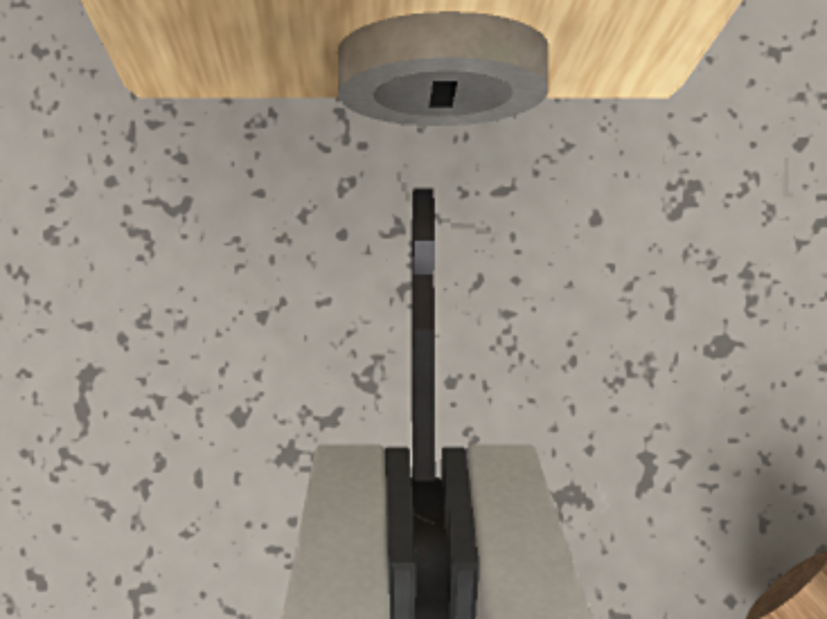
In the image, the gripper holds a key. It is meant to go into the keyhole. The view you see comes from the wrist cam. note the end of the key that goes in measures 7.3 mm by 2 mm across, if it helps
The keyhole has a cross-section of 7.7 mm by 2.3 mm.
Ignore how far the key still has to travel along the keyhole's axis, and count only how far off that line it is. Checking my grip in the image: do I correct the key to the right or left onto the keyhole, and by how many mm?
Right, 2 mm
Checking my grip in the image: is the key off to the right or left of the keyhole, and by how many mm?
Left, 2 mm
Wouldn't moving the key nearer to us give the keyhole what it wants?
Yes
